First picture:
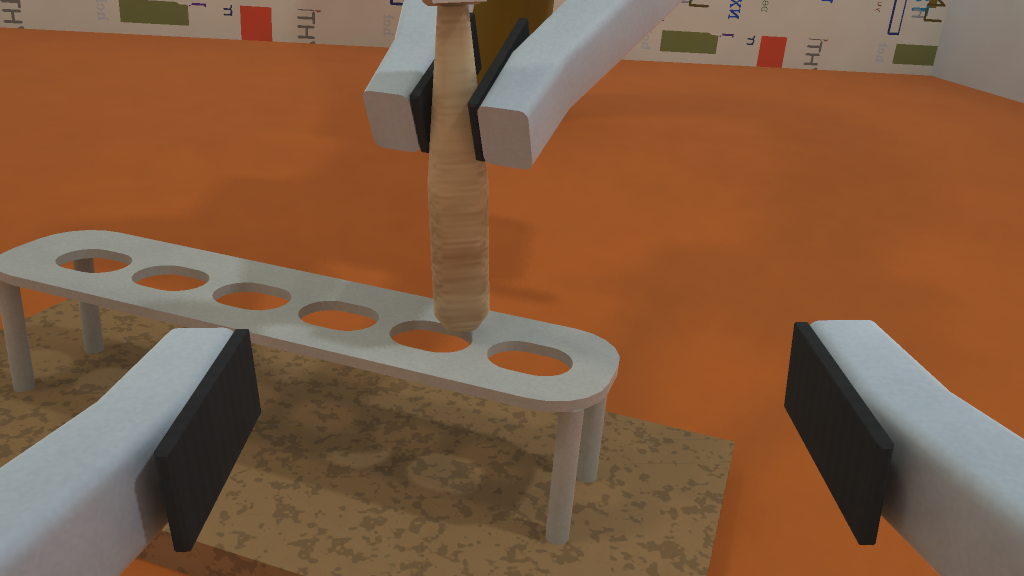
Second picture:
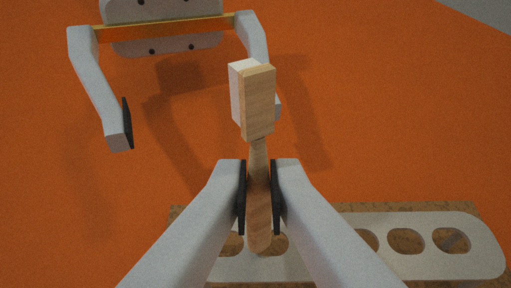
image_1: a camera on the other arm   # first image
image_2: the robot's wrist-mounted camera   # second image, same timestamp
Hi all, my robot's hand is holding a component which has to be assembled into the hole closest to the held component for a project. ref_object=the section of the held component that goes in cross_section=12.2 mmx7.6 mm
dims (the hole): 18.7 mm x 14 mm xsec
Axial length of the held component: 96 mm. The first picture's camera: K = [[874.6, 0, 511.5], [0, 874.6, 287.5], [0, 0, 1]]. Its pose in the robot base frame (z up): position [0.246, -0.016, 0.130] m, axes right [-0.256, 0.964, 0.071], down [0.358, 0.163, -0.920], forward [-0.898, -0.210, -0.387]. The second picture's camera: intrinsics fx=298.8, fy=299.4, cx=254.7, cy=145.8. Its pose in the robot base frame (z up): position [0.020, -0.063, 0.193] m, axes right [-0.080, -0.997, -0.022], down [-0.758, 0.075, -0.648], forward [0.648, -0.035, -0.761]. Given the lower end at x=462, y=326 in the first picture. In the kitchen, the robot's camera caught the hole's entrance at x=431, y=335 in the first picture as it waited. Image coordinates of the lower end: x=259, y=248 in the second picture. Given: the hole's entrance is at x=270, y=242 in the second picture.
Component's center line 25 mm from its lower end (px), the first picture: x=459, y=226
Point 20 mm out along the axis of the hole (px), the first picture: x=434, y=251
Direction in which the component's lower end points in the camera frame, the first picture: [-0.01, 0.85, 0.53]
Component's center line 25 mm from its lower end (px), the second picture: x=258, y=216
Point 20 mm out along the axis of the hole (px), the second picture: x=271, y=225
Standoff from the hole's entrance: 2.2 mm
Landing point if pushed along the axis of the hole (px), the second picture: x=259, y=249
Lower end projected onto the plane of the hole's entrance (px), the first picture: x=461, y=335
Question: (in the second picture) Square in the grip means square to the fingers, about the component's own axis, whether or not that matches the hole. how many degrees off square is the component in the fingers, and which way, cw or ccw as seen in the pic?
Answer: 30° ccw
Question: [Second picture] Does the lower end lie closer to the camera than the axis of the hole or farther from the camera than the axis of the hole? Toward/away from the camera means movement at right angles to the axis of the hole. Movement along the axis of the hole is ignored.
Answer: Closer
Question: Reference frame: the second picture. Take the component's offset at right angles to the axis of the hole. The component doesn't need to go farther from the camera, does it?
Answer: Yes, it does.
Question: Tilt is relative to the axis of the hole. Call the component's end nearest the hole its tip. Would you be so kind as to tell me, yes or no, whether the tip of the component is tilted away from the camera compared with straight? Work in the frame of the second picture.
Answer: No
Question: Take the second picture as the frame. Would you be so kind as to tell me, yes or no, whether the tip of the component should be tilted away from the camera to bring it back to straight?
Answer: Yes
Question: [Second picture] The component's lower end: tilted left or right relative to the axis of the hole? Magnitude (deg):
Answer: 0°
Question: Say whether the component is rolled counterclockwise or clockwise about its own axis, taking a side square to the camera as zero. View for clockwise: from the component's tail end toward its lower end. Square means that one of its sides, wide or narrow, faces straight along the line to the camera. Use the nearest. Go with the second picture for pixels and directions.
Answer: Counterclockwise
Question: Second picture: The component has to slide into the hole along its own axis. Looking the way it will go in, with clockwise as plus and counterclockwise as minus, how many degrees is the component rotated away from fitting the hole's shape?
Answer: -30°
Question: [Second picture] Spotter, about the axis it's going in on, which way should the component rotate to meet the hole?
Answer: Clockwise
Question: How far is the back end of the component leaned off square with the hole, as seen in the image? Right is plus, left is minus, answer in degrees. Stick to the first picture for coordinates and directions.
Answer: -4°
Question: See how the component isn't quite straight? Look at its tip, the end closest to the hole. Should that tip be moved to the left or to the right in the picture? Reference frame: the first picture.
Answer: Left
